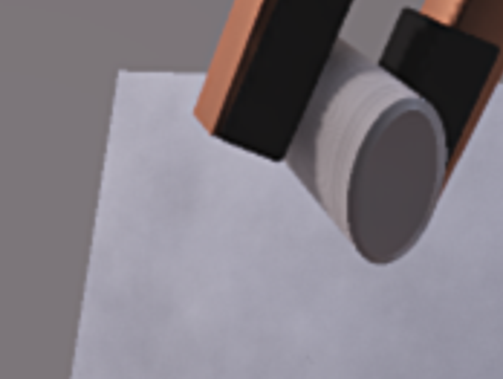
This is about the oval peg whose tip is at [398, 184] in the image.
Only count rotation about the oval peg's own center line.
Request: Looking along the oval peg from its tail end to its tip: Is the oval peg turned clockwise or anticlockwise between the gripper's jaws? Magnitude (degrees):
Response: Clockwise, 12 degrees
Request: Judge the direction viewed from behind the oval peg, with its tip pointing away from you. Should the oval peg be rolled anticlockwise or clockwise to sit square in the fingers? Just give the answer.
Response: Anticlockwise
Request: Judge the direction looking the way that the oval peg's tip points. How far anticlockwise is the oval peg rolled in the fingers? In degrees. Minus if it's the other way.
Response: -12
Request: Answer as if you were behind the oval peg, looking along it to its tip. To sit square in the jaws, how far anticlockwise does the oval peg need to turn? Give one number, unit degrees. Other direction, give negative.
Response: +12
